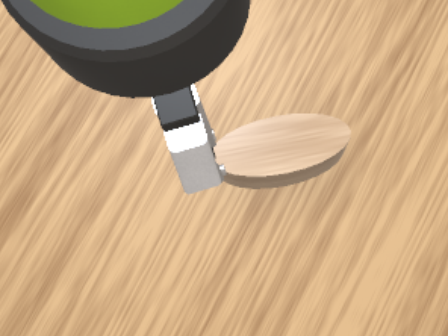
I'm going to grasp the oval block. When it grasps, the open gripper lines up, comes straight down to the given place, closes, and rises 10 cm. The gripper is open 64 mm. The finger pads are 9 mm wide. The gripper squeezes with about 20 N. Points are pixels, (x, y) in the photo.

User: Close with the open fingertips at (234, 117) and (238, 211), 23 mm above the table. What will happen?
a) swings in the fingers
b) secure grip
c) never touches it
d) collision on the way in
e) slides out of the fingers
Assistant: b
